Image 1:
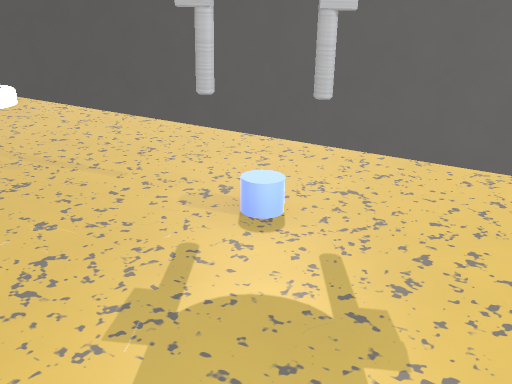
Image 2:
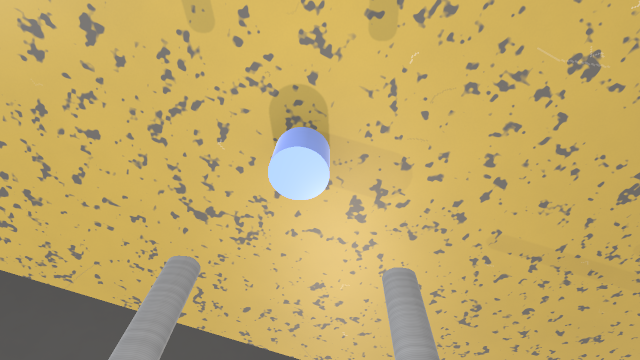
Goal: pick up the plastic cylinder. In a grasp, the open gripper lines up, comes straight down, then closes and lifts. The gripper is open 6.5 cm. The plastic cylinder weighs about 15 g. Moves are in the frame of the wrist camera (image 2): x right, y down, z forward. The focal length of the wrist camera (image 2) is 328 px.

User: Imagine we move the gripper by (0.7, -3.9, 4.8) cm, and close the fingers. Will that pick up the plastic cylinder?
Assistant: Yes.

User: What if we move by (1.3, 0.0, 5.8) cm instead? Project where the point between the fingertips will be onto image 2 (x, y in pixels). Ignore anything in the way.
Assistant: (324, 239)
